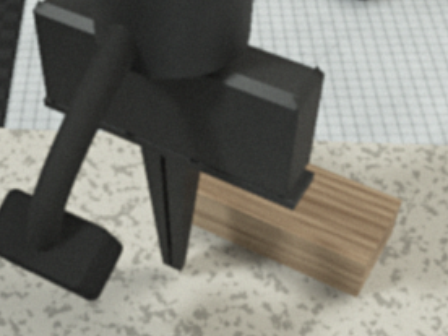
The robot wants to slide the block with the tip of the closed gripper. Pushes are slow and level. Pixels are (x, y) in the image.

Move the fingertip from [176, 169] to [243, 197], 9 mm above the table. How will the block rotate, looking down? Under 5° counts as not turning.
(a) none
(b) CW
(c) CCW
a
